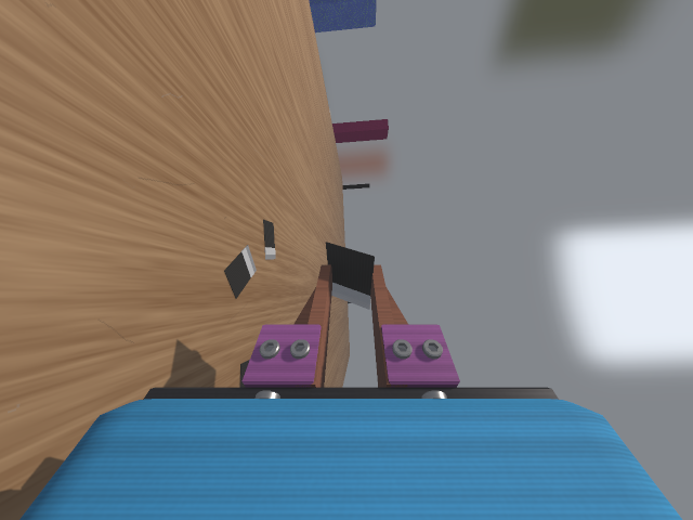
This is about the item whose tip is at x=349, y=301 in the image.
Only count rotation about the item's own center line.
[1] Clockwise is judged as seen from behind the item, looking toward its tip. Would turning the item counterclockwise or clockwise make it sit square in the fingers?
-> Counterclockwise
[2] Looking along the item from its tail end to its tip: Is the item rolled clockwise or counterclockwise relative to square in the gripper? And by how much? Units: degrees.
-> Clockwise, 25.2°
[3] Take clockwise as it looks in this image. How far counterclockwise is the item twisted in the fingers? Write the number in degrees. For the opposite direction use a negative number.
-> -25.2
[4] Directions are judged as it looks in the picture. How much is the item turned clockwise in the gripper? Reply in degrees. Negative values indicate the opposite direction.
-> 25.2
